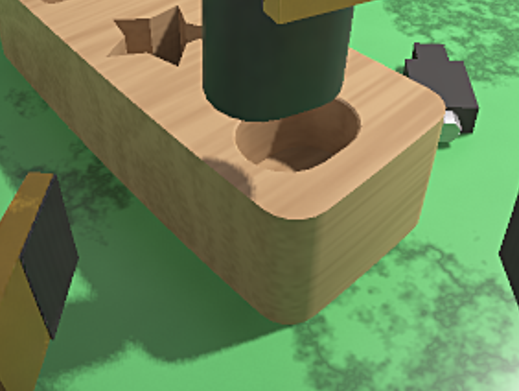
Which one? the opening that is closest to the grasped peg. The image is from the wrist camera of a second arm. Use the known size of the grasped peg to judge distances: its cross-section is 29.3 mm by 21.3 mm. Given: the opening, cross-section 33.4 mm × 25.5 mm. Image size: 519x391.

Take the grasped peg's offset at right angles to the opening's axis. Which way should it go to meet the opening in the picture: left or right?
Right
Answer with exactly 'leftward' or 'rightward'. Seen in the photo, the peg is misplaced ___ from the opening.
leftward
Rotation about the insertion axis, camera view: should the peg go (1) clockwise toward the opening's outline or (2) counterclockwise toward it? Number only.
2
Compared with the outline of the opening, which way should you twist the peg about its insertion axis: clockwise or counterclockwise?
Twist it counterclockwise.
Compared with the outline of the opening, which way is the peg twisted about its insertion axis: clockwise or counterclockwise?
It's twisted clockwise.
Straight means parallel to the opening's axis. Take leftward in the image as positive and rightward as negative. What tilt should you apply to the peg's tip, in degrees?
-2°
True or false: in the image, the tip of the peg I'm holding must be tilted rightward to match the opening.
True
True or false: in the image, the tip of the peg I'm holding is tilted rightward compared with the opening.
False
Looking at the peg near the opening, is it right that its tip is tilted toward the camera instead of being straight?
No
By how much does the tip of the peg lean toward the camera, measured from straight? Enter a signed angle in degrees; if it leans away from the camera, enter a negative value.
-2°
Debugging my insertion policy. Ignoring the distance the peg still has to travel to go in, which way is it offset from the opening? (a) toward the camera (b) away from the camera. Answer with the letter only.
a
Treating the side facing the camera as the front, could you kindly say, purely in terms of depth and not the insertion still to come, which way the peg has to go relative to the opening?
Toward the back
